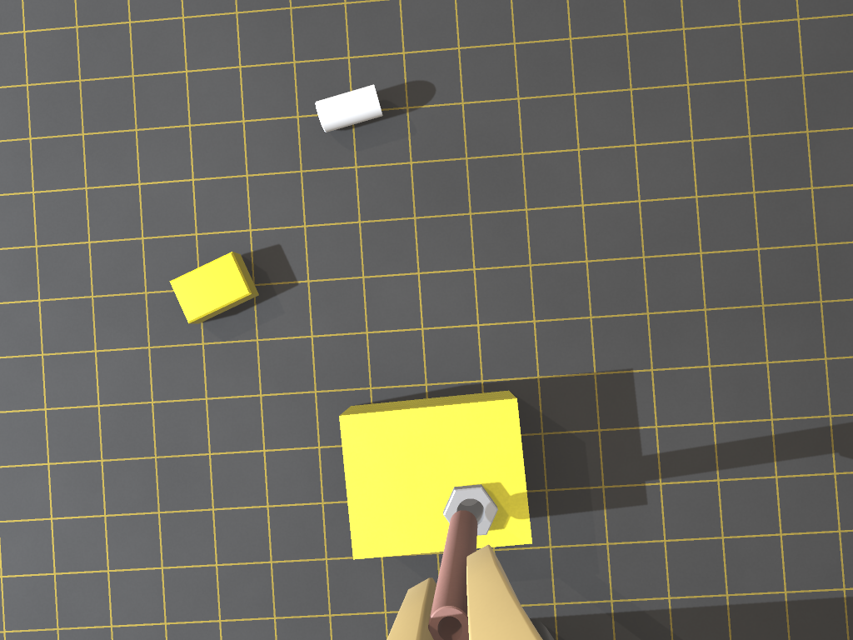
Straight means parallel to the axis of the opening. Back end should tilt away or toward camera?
away
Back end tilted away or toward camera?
toward
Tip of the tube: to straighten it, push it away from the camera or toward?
Toward
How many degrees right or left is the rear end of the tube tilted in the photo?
4° left.
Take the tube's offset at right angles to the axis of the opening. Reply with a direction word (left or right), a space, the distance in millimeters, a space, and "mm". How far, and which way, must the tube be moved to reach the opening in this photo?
right 3 mm
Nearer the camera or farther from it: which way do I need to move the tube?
Nearer the camera.
